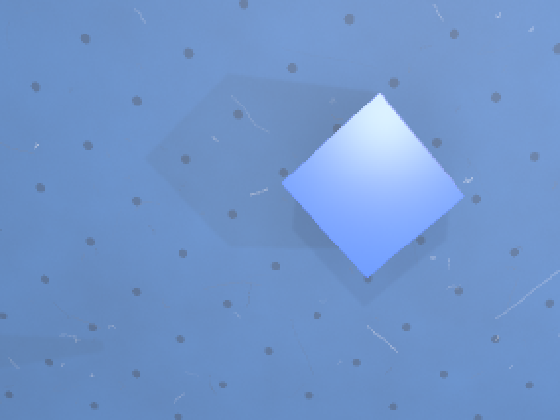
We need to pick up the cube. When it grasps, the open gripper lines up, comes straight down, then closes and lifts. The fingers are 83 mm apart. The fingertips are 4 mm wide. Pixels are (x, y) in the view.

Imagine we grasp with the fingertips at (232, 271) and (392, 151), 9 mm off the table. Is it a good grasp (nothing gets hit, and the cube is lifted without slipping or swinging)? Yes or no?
No
